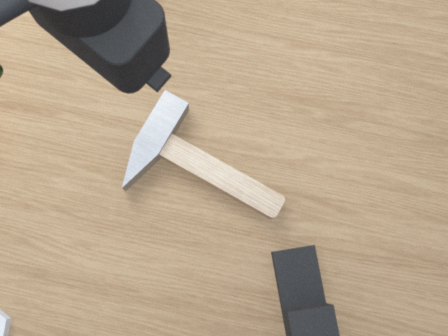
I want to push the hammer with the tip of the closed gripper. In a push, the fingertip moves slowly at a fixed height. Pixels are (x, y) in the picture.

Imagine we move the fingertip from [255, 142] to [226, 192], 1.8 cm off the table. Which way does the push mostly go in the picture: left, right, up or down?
down

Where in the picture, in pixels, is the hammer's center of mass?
[161, 138]

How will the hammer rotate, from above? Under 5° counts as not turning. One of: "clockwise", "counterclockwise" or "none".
clockwise
